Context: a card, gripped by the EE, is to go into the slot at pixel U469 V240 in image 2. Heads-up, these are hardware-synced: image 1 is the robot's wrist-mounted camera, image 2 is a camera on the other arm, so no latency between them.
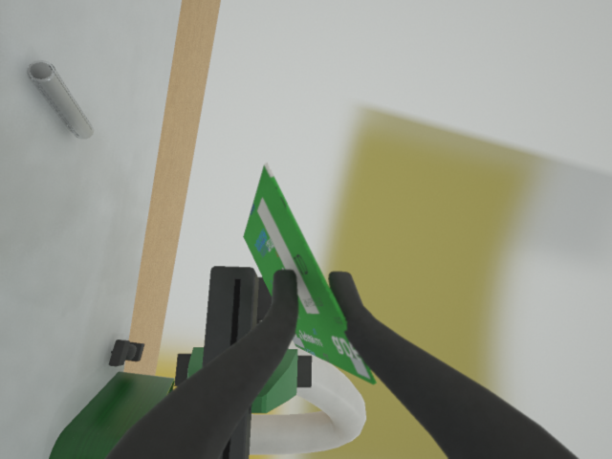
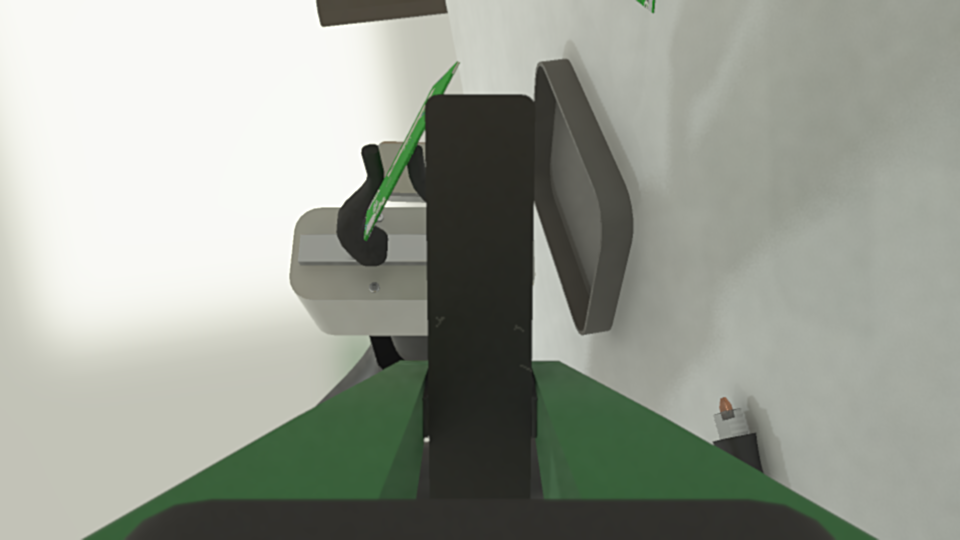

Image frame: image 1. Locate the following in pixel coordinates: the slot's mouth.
(233, 339)
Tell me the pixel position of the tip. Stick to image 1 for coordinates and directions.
(269, 290)
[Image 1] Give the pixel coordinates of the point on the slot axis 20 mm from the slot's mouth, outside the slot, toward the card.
(228, 342)
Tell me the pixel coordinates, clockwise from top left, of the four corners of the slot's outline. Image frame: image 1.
(234, 278), (240, 279), (232, 404), (226, 404)
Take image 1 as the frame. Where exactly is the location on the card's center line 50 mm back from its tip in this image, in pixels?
(289, 282)
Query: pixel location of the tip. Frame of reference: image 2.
(411, 151)
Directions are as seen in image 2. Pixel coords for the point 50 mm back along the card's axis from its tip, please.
(404, 150)
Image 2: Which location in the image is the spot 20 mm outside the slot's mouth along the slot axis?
(470, 230)
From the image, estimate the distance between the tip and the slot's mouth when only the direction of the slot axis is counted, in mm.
12 mm
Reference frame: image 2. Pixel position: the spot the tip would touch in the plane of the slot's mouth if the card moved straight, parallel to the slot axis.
(407, 152)
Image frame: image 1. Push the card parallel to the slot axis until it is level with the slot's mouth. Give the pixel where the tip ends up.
(270, 291)
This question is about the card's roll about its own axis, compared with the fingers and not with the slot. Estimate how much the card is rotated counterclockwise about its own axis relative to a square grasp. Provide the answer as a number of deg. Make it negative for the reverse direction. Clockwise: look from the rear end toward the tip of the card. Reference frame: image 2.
29
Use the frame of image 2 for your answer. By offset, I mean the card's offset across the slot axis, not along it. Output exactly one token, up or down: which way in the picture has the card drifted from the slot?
up
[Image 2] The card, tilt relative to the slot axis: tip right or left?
right
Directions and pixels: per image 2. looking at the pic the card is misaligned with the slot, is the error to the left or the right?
to the left
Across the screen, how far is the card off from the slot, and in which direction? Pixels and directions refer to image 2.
16 mm to the left
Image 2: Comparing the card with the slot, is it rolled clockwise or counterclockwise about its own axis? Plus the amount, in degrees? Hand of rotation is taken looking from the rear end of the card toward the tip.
counterclockwise, 29 deg
